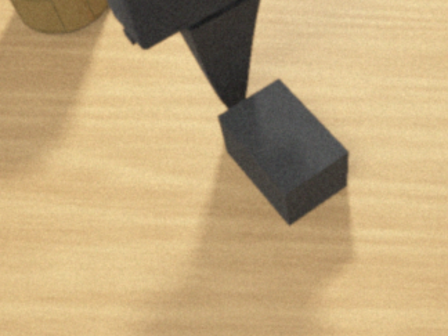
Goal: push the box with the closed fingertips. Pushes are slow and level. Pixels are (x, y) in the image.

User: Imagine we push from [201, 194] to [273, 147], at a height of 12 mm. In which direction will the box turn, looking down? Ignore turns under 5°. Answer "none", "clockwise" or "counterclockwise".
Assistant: clockwise

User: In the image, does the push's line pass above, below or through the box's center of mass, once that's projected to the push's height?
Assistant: Above it
